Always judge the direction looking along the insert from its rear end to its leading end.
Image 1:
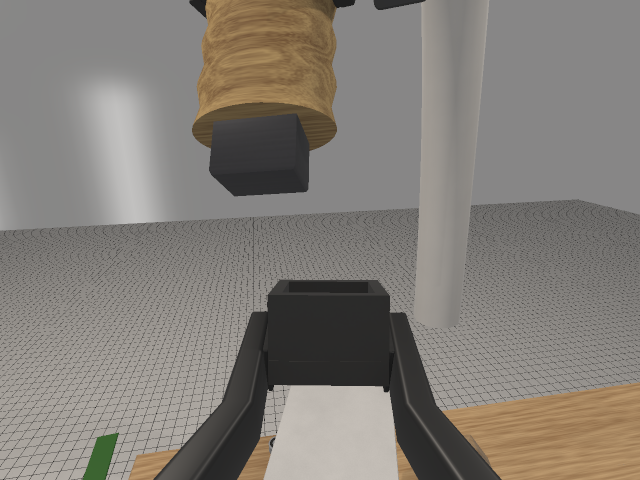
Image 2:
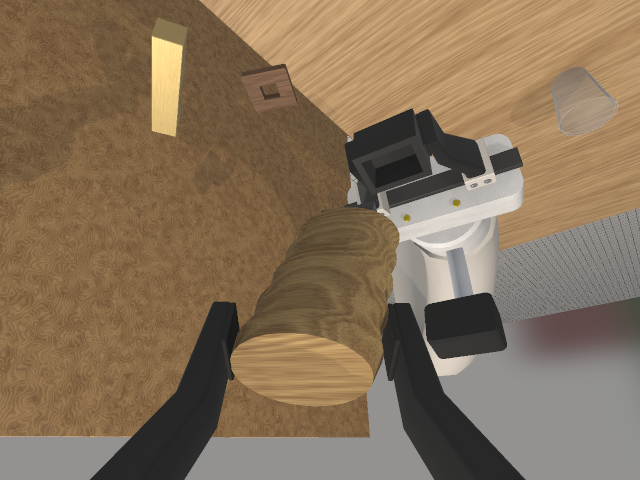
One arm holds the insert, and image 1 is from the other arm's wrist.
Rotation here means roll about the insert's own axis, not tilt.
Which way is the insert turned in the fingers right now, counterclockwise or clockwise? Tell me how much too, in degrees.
19° counterclockwise
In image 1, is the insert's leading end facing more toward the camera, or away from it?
Toward
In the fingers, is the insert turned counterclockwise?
Yes
